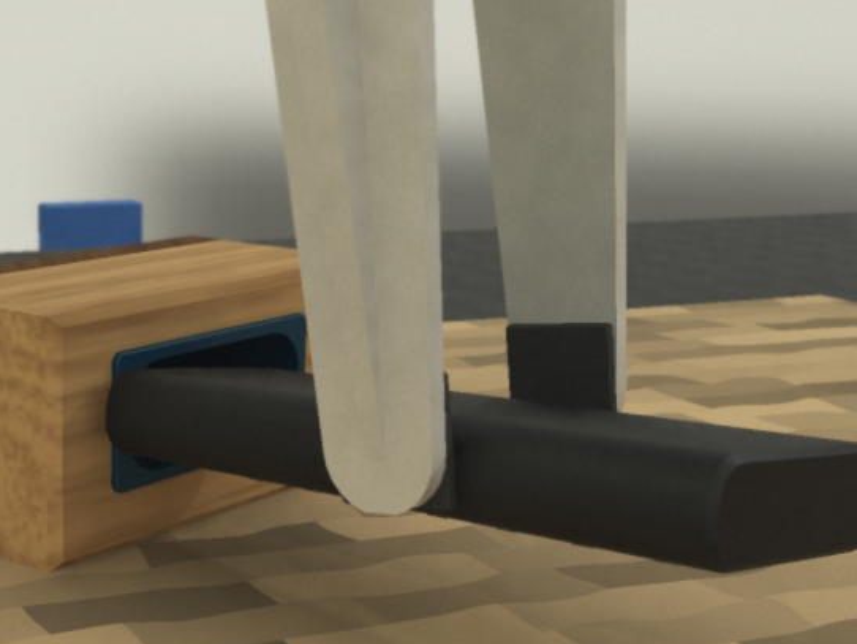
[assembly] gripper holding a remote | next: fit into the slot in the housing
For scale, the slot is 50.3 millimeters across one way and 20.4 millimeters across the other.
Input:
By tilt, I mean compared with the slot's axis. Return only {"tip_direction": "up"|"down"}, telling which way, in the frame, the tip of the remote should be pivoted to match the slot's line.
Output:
{"tip_direction": "up"}

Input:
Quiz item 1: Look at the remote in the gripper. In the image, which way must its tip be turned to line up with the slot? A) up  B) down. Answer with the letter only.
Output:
A

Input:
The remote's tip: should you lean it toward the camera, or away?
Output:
toward

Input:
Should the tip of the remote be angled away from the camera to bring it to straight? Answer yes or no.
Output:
no

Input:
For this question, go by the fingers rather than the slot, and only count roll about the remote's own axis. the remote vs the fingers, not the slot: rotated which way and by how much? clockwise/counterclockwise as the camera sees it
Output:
clockwise, 8°

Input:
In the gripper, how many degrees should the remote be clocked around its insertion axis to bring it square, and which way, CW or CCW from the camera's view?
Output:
8° CCW

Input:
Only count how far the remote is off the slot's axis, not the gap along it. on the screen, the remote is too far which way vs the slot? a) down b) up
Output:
a

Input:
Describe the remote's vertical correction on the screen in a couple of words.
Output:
Move it up

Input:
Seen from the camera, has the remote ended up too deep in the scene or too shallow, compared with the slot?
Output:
Too shallow

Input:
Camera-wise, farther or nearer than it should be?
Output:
Nearer

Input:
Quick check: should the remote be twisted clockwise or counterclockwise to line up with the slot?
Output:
counterclockwise

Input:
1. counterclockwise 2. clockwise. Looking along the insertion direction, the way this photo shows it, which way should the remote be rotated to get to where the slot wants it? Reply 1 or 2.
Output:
1
